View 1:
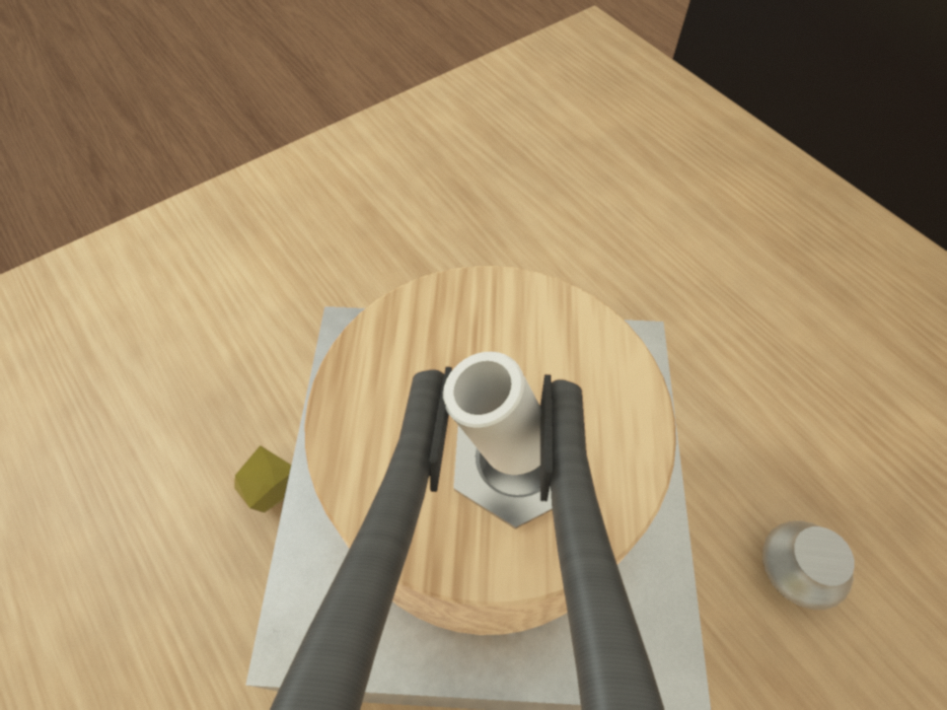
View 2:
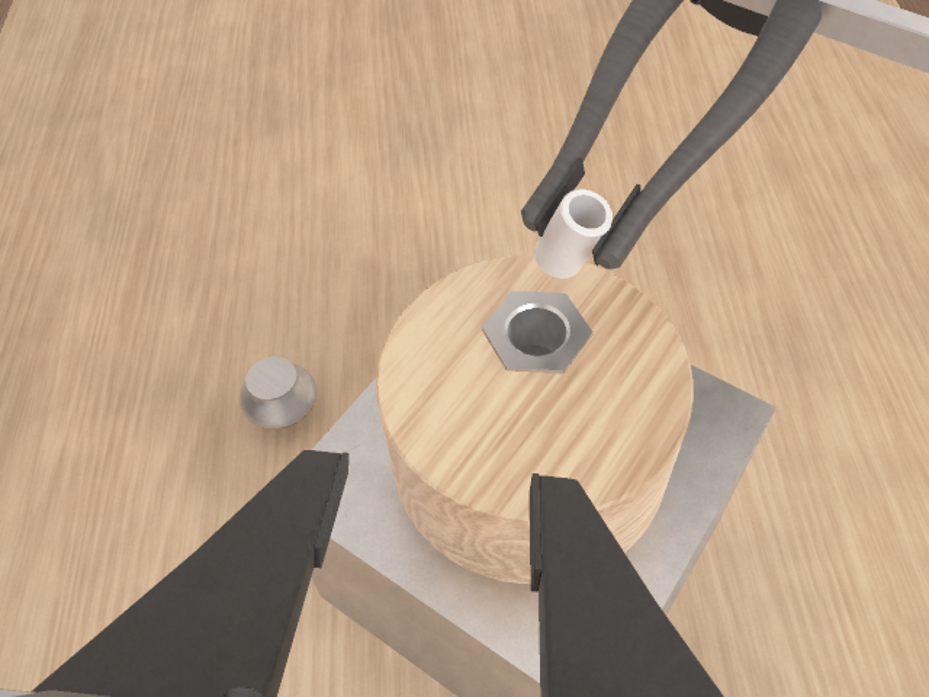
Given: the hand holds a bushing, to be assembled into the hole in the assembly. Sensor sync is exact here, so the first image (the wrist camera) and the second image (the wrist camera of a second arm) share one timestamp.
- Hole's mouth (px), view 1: (516, 457)
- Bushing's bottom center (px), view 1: (517, 440)
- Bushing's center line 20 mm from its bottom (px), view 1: (489, 398)
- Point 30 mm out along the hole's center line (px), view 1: (525, 406)
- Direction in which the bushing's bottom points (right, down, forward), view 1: [0.32, 0.50, 0.81]
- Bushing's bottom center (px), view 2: (558, 256)
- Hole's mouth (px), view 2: (537, 329)
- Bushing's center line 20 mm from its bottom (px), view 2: (581, 220)
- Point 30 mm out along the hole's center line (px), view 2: (540, 269)
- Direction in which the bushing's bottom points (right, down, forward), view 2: [-0.23, 0.40, 0.89]
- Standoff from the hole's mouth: 29.6 mm
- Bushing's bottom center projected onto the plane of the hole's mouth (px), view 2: (553, 315)
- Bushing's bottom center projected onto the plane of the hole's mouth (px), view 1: (510, 486)

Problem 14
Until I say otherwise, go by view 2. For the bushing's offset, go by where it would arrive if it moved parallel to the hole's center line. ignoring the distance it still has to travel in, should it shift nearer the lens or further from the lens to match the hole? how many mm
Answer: nearer the lens, 6.2 mm

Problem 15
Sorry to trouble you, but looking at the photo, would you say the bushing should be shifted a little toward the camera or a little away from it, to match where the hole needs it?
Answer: toward

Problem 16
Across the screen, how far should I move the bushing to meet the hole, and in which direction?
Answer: 5.2 mm to the left

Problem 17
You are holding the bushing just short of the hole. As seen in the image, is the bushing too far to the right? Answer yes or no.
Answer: Yes

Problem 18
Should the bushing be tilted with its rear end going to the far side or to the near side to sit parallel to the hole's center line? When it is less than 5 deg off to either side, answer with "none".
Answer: Far side

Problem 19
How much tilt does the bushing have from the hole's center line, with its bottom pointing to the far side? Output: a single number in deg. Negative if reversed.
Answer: 9

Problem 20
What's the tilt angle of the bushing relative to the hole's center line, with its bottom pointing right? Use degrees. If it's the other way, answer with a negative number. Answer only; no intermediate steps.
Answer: -16

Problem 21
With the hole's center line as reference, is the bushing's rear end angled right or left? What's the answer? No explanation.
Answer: Right
